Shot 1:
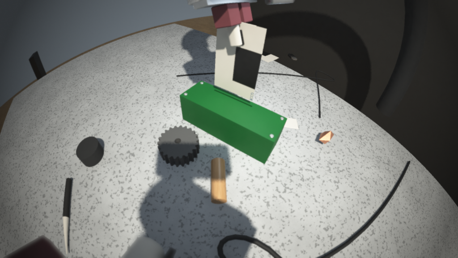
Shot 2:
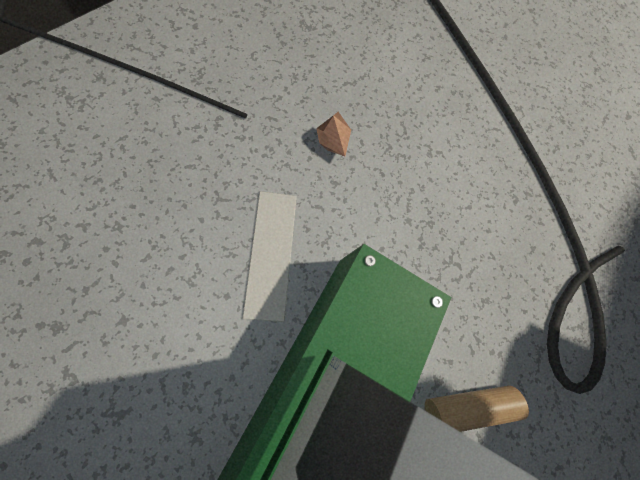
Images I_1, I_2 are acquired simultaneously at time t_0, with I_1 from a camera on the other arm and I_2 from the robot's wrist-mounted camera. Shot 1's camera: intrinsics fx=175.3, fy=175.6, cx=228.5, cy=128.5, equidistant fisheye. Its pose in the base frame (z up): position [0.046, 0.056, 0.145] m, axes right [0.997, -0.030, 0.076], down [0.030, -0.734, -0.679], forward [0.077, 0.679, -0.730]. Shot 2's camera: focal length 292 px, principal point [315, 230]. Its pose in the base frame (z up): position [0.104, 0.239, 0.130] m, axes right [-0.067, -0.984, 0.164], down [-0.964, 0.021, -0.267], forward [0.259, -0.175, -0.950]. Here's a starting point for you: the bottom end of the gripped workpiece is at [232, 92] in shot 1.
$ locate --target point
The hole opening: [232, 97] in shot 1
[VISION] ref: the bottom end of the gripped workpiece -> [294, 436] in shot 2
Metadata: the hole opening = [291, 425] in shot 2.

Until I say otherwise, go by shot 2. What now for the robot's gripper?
It's lined up and straight, so guide it straight in.
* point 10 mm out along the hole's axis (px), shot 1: [233, 91]
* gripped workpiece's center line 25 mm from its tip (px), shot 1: [234, 74]
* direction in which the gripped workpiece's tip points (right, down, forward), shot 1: [-0.08, 0.68, 0.73]
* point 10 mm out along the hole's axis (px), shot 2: [294, 437]
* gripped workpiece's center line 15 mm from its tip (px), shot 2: [299, 458]
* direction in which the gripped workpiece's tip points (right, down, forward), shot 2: [-0.17, 0.27, 0.95]
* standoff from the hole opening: 8.0 mm
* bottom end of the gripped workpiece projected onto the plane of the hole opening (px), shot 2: [292, 426]
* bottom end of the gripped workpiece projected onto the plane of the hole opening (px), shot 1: [232, 97]
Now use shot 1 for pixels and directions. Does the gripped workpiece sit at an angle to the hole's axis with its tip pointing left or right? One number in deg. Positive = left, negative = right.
0.3
